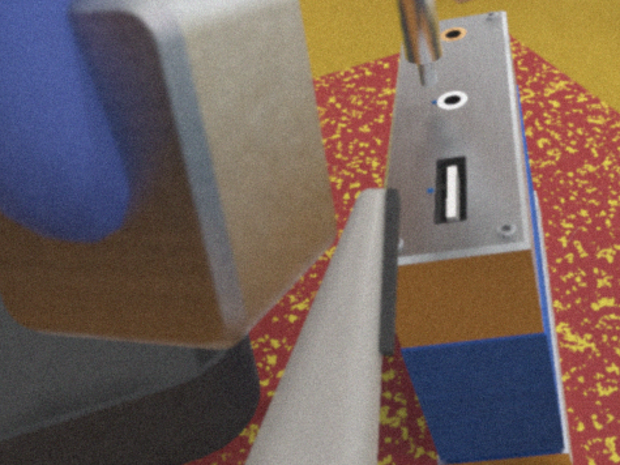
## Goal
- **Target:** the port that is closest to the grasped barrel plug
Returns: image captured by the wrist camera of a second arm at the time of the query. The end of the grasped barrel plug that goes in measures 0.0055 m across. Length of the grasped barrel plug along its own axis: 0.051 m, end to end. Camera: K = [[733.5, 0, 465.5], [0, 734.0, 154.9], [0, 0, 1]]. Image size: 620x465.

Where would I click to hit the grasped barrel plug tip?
(429, 84)

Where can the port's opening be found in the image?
(452, 100)

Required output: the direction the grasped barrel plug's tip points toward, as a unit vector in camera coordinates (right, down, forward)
[0.11, 0.78, 0.61]

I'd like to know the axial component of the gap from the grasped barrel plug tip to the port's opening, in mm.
7 mm

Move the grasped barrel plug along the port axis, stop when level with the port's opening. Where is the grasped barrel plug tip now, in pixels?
(433, 102)

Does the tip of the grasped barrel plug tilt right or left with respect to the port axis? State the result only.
left

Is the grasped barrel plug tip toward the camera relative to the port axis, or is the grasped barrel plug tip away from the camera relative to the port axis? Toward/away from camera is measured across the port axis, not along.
away

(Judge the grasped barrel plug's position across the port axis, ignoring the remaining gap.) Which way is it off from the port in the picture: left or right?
Left
